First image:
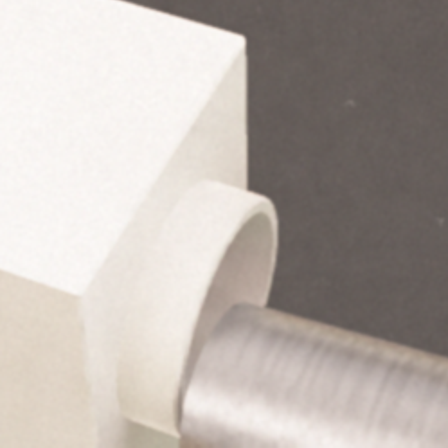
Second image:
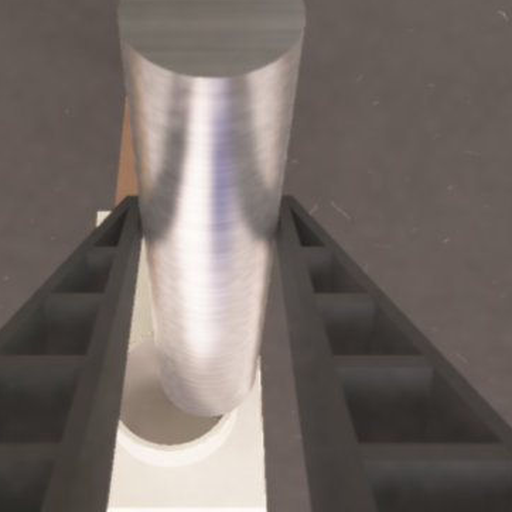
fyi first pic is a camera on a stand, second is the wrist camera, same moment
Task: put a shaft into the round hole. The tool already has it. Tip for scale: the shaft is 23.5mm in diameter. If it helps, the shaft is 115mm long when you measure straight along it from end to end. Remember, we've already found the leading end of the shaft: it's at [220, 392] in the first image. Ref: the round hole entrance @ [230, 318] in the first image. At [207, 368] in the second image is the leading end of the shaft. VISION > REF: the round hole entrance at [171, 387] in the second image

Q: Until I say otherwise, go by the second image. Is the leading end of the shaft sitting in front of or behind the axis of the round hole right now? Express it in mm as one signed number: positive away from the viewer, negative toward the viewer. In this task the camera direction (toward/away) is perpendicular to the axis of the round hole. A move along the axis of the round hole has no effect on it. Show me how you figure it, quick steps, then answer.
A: The second image: tip at [207, 368], round hole at [171, 387]
The first image: tip at [220, 392], round hole at [230, 318]
Let g be the gap along the axis, d the offset away from the second image's camera, and s the offset to the right in the second image
s ≈ 8.9 mm
In the second image it looks 3.5 mm out along the axis: 0.44 g + 0.89 d - 0.04 s = 3.5
In the first image it looks 1.9 mm out along the axis: 0.96 g + 0.22 d - 0.14 s = 1.9
Solving: g = 2.6 mm, d = 3.1 mm
=> +3.1
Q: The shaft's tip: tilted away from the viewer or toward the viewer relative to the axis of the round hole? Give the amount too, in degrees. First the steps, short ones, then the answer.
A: Tip at [207, 368]
50 mm back along its center line: [208, 266]
If it were straight, that would be at [207, 246]
The difference has a component of 19.4 px toward the viewer
At about 4.26 px/mm, that's 19.4 / 4.26 = 4.6 mm
Its rear end leans asin(4.6 / 50) = 5° that way, so its tip points away from the viewer
=> 5° away
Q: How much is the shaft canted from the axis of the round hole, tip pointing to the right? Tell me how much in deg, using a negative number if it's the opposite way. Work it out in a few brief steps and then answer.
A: Tip at [207, 368]
50 mm back along its center line: [208, 266]
If it were straight, that would be at [207, 246]
The difference has a component of 0.3 px to the right
At about 5.2 px/mm, that's 0.3 / 5.2 = 0.1 mm
Its rear end leans asin(0.1 / 50) = 0° that way
=> 0
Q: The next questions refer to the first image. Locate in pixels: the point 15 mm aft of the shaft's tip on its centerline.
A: [330, 424]
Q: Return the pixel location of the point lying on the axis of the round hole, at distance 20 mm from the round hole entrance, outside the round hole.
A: [374, 366]
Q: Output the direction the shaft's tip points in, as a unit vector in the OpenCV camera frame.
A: [-0.93, -0.20, 0.32]
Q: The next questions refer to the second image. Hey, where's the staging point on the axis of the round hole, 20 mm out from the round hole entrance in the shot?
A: [168, 346]
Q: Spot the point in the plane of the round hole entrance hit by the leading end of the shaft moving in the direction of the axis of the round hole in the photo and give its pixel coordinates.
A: [207, 373]
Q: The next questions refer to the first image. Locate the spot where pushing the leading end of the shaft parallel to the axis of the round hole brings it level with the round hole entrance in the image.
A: [202, 385]
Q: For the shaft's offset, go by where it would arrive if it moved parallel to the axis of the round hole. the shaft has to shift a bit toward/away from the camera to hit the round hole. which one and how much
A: away, 1.9 mm
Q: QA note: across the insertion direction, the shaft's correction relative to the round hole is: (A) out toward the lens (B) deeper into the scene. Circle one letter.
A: B
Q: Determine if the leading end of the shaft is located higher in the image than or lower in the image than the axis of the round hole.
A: Lower
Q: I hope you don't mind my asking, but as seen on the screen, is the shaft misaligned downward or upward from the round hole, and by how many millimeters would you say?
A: Downward, 9.2 mm
